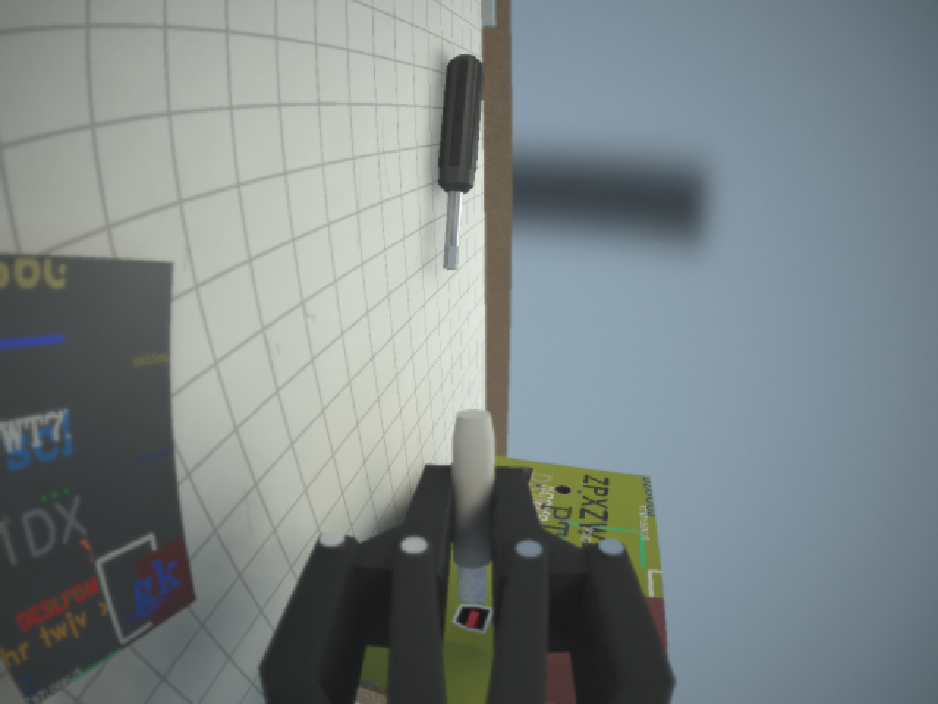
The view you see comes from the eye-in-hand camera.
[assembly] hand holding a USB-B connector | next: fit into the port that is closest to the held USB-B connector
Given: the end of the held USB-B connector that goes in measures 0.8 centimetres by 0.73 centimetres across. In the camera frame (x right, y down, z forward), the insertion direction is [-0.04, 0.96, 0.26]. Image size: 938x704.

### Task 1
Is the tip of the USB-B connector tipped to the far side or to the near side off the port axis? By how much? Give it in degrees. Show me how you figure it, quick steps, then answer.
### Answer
Tip at (471, 594)
50 mm back along its center line: (473, 419)
If it were straight, that would be at (482, 429)
The difference has a component of 12.0 px to the far side
At about 1.81 px/mm, that's 12.0 / 1.81 = 6.6 mm
Its tail end leans asin(6.6 / 50) = 8° that way, so its tip points to the near side
Answer: 8° to the near side

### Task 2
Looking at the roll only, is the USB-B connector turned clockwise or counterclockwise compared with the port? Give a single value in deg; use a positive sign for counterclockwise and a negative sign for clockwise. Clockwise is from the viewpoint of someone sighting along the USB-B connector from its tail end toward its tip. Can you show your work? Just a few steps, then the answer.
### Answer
Across its tip, its midline runs from (458, 594) to (485, 595)
Matched to the port, that would run from (458, 592) to (484, 596)
So it's rolled about 14° counterclockwise
Answer: 14

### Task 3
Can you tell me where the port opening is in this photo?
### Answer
(472, 617)

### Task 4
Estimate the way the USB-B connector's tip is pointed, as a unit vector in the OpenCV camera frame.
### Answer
[-0.01, 0.99, 0.13]

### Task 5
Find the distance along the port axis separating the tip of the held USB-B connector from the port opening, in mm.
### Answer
9.8

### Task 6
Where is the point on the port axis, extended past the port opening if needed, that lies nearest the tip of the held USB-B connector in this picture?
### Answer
(474, 593)
